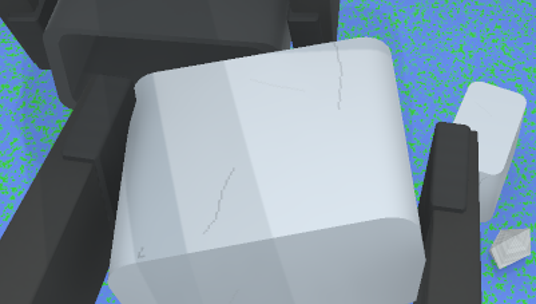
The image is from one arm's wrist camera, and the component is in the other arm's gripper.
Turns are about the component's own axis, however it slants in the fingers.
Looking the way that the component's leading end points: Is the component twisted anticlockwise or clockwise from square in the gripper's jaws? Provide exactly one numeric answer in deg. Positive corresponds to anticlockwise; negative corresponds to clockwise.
+13

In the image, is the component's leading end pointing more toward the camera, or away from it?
Away

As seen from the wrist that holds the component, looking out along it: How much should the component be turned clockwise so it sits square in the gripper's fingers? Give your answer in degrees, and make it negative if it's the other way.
+13

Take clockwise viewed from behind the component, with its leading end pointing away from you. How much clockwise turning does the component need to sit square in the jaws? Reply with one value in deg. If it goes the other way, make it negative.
+13
